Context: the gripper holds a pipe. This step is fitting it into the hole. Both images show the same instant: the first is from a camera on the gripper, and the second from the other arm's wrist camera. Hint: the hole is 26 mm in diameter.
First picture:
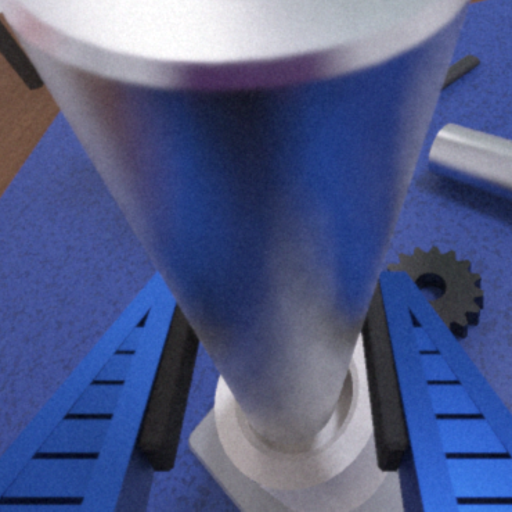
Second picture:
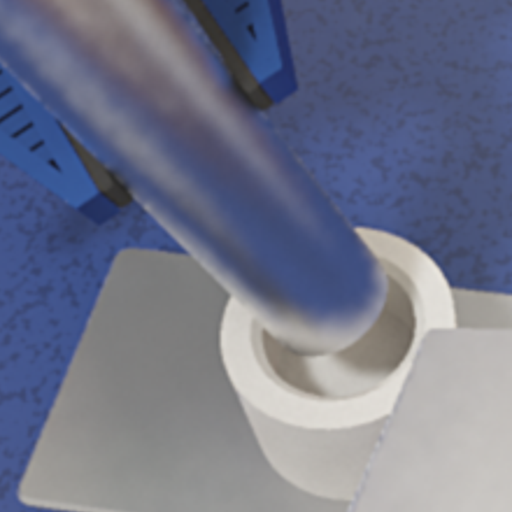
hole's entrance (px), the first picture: (295, 386)
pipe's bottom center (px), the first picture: (289, 387)
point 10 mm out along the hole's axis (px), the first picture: (282, 368)
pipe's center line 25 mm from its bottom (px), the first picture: (286, 354)
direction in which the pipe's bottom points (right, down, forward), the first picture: [0.00, 0.61, 0.79]
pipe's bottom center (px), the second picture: (328, 299)
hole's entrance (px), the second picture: (338, 322)
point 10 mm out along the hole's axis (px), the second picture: (329, 291)
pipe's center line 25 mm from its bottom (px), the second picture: (255, 216)
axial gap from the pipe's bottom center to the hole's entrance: 5 mm
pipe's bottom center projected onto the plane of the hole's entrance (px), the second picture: (332, 314)
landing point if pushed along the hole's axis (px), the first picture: (295, 395)
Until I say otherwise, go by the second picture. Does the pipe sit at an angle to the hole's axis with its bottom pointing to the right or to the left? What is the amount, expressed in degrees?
16 deg right
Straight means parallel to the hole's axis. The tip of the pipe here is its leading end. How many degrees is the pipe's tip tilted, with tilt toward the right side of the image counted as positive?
16°
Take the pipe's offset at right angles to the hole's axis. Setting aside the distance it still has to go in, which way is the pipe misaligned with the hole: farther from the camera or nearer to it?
Farther
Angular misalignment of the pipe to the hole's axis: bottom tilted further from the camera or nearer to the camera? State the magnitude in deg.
6 deg nearer
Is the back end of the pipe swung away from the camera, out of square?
Yes
